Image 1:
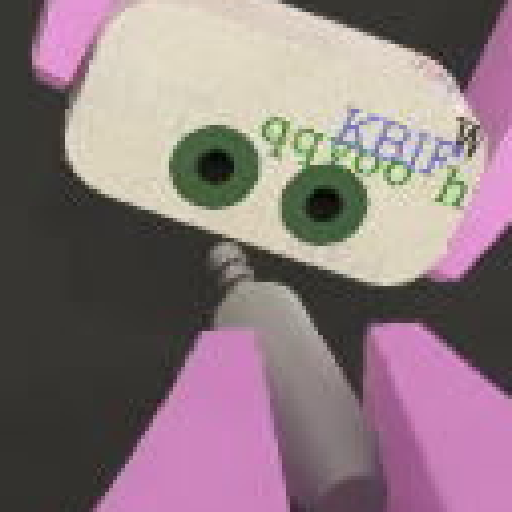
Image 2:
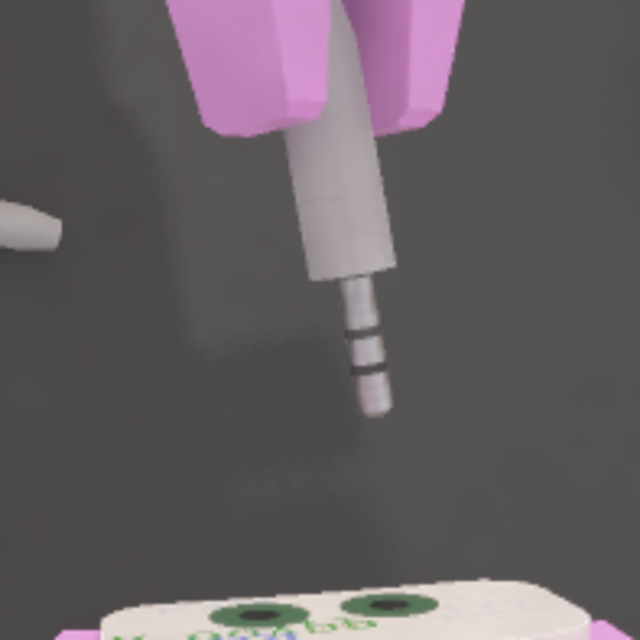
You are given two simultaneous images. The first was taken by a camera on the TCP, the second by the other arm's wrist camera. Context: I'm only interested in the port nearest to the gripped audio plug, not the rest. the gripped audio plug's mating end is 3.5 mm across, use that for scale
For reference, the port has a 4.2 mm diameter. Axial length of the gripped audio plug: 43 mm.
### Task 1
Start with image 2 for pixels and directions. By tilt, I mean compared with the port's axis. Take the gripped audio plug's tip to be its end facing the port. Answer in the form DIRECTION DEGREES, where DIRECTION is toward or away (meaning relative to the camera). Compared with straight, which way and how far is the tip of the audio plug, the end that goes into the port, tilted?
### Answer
away 6

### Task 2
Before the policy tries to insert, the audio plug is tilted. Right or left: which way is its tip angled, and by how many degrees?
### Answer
Right, 8 degrees

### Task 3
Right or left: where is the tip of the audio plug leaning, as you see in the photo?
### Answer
right

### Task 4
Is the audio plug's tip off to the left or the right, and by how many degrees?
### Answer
The right, 8°

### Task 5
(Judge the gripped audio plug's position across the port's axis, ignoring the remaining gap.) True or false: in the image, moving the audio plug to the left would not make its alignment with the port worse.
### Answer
False

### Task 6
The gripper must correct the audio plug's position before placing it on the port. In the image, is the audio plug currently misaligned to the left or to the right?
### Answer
To the left

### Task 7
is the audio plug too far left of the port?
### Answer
yes

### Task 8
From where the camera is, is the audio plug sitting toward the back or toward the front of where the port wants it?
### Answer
back

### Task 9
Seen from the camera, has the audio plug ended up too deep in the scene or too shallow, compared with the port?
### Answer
Too deep

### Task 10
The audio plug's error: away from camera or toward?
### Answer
Away from the camera.
